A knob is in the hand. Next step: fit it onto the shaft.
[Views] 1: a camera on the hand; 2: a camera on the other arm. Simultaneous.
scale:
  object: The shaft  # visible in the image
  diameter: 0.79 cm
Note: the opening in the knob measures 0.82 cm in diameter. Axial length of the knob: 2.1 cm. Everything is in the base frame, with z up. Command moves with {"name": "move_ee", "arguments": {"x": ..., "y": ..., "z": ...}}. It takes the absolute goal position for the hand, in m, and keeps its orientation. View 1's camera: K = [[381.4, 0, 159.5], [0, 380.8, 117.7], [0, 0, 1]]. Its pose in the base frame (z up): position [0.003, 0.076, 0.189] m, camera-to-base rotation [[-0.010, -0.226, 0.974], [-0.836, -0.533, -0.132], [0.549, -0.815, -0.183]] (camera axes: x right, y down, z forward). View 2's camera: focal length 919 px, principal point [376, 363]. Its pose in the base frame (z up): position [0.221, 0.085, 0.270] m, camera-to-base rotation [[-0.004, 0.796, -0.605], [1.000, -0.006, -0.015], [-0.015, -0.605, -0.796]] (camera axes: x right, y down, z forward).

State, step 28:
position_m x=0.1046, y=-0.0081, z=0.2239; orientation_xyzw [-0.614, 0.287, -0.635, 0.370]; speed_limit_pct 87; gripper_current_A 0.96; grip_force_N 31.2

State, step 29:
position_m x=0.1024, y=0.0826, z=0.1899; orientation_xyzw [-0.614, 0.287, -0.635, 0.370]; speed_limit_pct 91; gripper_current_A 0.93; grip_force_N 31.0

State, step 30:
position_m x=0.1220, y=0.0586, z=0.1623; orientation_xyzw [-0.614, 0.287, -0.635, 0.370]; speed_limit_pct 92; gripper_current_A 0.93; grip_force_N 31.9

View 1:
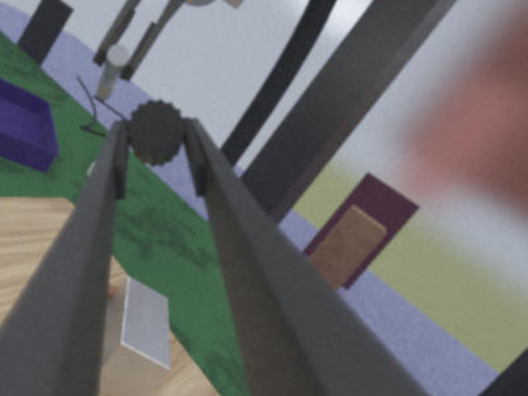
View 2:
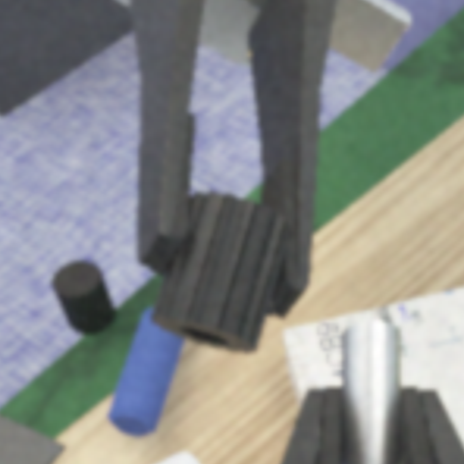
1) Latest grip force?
31.9 N

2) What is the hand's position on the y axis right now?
0.0586

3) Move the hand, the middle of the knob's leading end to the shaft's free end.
{"name": "move_ee", "arguments": {"x": 0.1351, "y": 0.0857, "z": 0.1792}}

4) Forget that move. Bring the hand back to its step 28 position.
{"name": "move_ee", "arguments": {"x": 0.1046, "y": -0.0081, "z": 0.2239}}
